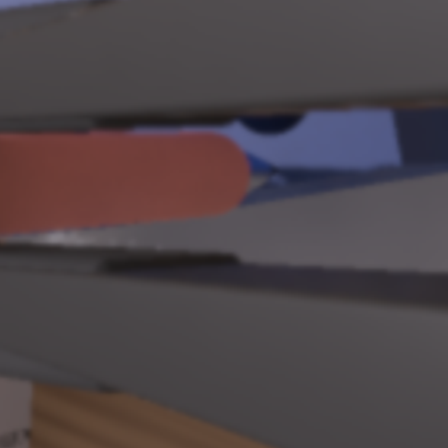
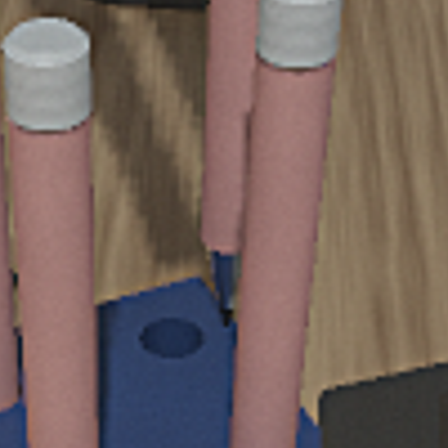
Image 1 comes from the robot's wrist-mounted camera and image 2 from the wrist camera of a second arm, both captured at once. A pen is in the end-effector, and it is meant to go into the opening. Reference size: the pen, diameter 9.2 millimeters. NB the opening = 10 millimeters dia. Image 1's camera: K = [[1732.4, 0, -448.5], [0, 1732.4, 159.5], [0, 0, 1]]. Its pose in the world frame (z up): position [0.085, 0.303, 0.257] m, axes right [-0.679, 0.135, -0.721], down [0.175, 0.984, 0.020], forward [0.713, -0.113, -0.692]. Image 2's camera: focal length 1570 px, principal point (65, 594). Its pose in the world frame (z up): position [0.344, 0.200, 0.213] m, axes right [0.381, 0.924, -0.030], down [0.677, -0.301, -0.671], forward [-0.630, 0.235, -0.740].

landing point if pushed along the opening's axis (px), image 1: (275, 170)
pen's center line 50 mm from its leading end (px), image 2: (243, 24)
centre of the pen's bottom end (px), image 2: (226, 325)
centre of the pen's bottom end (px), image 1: (275, 170)
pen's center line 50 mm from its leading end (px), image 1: (47, 182)
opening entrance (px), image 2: (171, 338)
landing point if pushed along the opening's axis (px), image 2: (226, 326)
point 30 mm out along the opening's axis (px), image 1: (143, 90)
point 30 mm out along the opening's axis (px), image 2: (176, 169)
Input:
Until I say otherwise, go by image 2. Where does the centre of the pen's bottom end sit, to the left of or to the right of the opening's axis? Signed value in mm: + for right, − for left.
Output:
8.3
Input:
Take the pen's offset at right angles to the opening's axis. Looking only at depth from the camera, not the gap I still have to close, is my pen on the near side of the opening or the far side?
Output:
It's on the far side.
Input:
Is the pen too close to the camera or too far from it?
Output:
Too far
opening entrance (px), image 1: (269, 93)
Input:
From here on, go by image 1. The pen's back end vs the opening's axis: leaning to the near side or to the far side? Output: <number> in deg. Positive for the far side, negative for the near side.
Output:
0.0
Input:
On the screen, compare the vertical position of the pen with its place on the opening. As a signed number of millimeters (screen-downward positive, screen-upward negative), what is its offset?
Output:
+8.9 mm
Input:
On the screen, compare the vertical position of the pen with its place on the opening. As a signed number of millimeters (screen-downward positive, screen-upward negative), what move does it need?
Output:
-8.9 mm
